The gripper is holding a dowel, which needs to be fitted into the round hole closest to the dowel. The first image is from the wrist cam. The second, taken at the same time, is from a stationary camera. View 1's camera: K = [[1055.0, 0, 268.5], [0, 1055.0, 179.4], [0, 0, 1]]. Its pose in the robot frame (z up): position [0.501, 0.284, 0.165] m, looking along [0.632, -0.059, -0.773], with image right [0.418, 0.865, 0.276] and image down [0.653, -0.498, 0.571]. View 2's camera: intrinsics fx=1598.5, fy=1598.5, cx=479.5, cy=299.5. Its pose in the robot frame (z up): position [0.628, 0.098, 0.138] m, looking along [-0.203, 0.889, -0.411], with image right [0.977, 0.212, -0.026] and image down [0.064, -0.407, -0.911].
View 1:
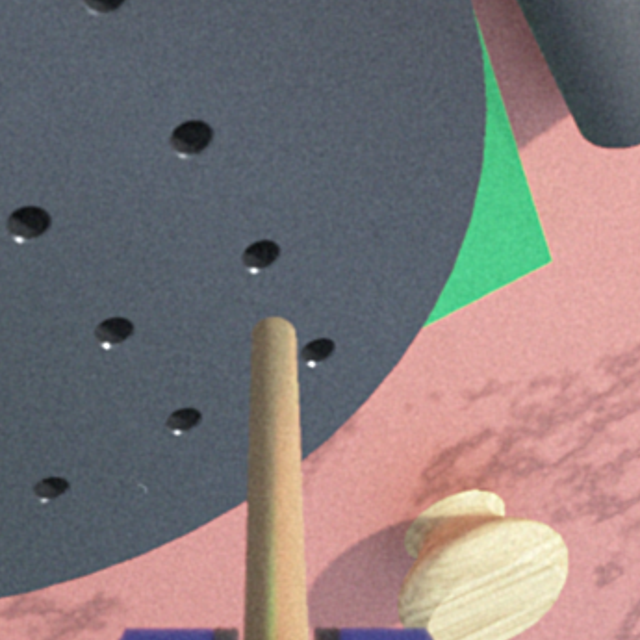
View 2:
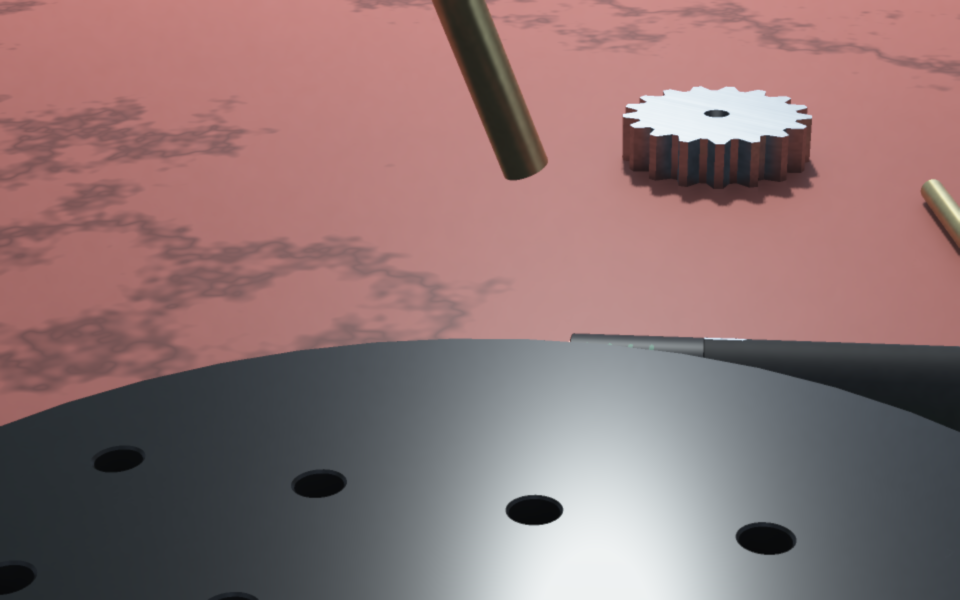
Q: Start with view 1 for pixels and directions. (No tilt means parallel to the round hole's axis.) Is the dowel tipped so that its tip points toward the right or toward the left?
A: Its tip points toward the right.
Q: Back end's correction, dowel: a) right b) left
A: a
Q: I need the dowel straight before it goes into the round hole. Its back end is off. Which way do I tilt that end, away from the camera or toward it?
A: Away from the camera.
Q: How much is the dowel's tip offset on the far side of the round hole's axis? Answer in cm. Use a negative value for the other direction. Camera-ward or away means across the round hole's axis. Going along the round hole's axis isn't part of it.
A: -0.05
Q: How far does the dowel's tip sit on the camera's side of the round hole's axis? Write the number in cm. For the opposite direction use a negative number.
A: 0.05
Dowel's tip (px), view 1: [273, 336]
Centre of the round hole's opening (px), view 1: [191, 139]
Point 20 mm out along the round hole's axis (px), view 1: [222, 215]
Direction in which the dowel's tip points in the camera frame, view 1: [0.00, -0.41, 0.91]
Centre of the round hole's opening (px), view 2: [534, 509]
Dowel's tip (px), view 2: [526, 167]
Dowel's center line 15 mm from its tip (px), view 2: [479, 52]
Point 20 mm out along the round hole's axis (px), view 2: [532, 368]
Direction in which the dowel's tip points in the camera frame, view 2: [0.36, 0.81, 0.46]
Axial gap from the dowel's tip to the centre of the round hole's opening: 4.55 cm
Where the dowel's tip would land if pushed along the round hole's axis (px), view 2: [531, 508]
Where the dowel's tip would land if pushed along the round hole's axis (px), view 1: [191, 136]
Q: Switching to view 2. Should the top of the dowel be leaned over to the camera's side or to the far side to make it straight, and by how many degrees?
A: To the far side, 5.5 degrees.
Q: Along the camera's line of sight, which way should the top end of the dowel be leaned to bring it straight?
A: Away from the camera
